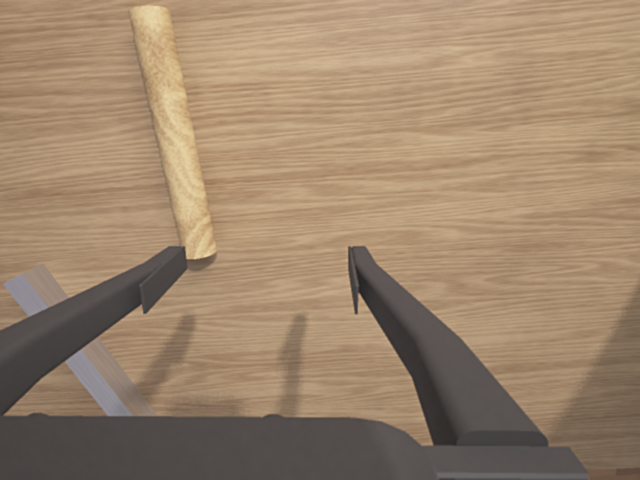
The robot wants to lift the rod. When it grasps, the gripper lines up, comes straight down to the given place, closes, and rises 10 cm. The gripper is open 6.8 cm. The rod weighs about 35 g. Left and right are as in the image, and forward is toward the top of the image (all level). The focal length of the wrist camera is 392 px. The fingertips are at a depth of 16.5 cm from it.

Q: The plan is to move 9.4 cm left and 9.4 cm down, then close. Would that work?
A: No.

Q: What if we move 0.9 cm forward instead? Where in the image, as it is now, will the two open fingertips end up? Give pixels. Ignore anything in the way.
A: (184, 237) and (348, 237)

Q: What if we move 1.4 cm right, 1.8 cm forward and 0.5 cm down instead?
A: (218, 212) and (380, 212)

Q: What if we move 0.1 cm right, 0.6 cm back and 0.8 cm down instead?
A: (196, 264) and (348, 264)

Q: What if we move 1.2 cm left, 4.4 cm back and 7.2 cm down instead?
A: (213, 285) and (321, 285)

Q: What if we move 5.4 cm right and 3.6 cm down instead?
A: (317, 234) and (452, 234)

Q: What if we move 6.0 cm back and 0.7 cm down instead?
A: (203, 369) and (344, 369)

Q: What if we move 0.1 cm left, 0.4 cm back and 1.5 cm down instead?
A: (196, 253) and (343, 253)

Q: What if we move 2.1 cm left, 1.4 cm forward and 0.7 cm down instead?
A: (139, 220) and (298, 220)
